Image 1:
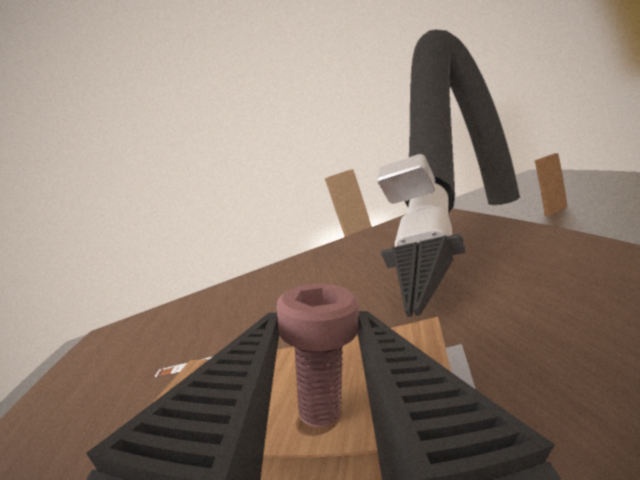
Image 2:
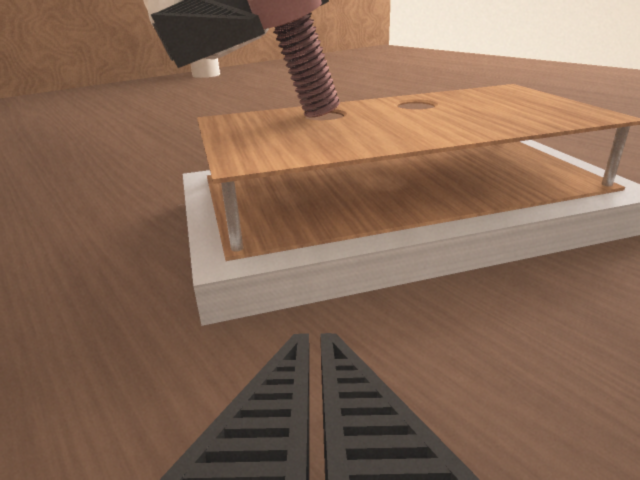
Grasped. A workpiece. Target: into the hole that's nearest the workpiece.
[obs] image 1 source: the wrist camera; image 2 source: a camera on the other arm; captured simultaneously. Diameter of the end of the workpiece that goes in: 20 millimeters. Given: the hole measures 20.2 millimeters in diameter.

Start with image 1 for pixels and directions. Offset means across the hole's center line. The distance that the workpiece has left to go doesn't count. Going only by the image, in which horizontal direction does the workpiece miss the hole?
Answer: Rightward
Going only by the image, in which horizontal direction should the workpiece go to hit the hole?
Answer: Leftward
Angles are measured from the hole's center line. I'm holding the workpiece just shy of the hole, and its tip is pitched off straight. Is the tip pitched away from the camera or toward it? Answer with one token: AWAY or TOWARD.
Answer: AWAY
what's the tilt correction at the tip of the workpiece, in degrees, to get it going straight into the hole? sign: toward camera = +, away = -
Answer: +7°
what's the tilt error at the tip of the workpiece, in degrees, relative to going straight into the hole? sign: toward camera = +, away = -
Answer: -7°
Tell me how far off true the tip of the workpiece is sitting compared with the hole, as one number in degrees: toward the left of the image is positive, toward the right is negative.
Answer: 17°
